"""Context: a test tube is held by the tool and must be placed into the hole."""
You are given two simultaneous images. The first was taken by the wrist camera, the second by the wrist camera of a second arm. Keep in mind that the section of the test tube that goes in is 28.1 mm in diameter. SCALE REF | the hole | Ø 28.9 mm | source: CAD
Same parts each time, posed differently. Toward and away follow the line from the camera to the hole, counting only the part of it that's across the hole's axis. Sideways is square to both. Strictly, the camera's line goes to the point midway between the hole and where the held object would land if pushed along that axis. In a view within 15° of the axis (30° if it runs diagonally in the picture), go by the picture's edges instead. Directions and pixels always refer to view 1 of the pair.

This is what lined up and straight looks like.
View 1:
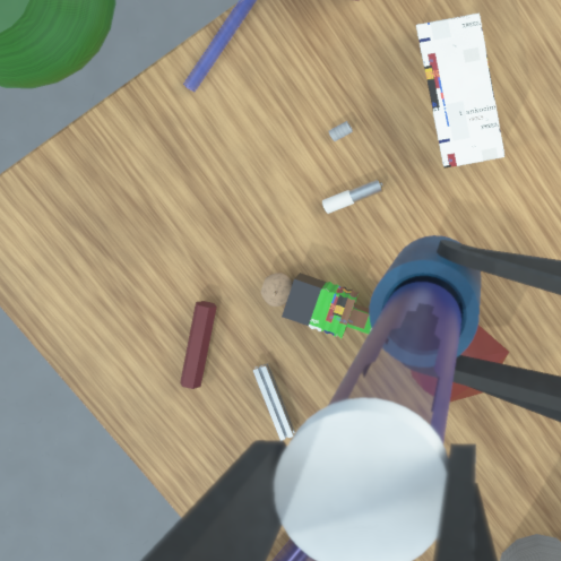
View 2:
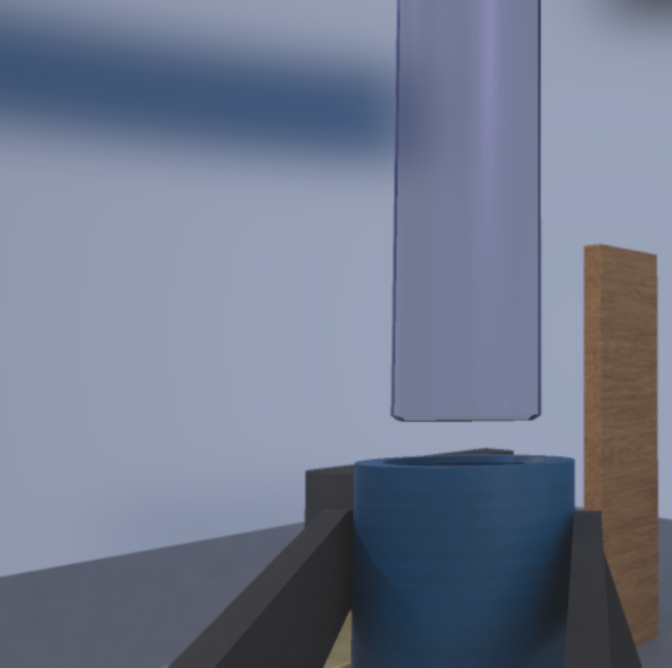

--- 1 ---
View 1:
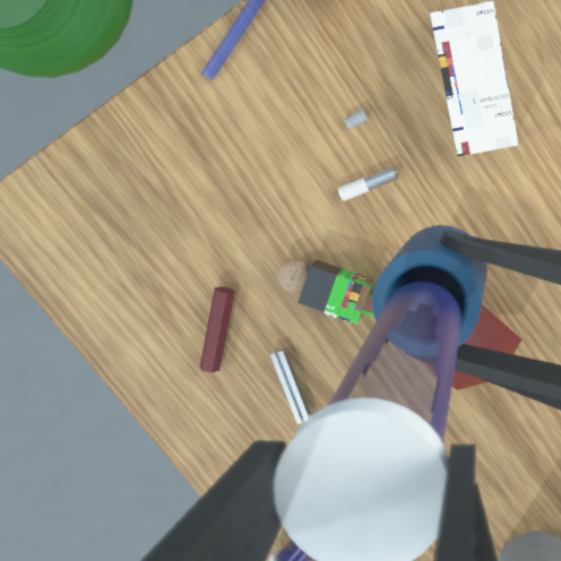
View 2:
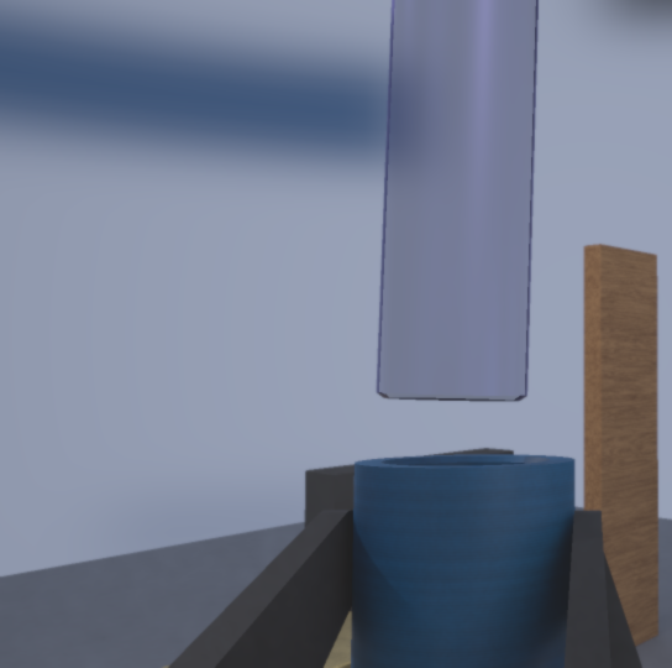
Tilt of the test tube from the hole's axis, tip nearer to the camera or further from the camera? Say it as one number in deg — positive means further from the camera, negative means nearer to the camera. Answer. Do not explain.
2

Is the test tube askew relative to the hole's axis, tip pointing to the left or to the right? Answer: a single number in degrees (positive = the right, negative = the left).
-1
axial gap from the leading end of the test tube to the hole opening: 11.4 mm

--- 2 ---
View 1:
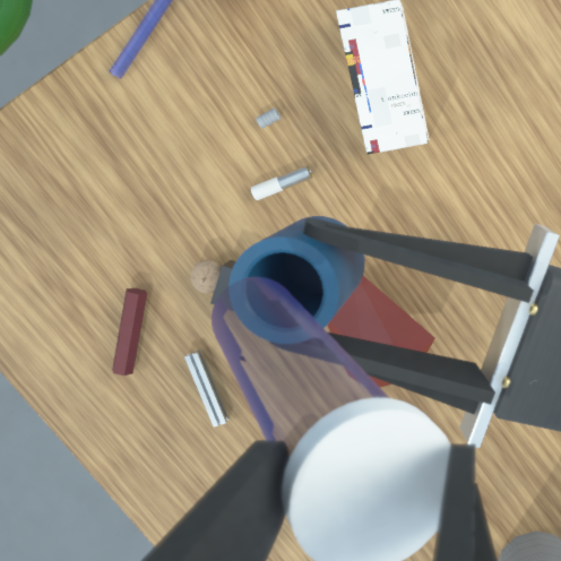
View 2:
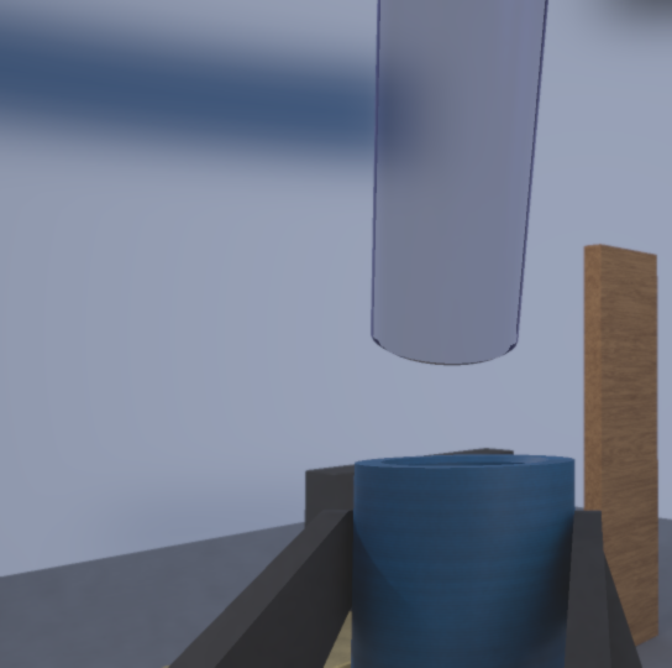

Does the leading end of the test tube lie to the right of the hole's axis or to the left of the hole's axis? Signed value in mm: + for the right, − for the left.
-4.1

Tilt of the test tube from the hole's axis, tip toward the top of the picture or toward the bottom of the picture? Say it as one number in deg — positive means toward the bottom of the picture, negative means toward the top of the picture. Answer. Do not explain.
-2

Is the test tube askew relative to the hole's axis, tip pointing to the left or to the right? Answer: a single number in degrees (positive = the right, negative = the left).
-27
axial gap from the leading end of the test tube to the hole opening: 23.2 mm

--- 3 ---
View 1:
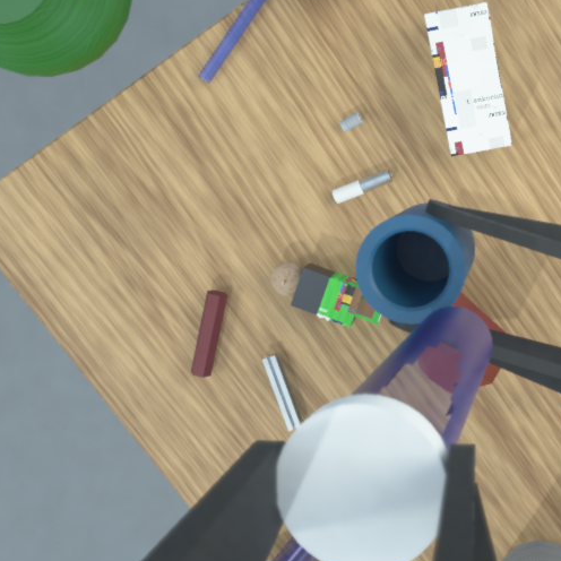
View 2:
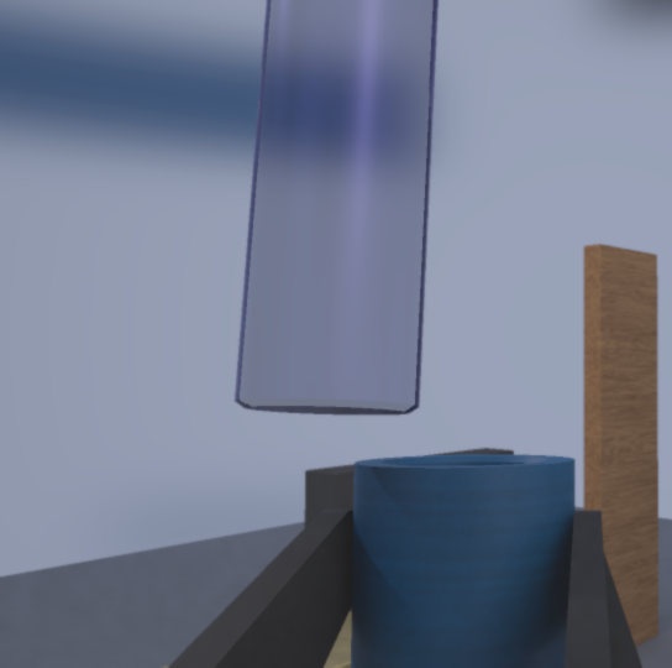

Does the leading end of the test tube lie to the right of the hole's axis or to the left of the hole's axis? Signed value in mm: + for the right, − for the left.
16.9

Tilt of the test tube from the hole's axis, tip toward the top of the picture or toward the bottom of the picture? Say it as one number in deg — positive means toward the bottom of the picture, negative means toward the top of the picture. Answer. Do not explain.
2

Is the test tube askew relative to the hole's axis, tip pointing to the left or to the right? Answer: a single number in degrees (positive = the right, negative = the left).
3
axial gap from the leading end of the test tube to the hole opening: 9.4 mm
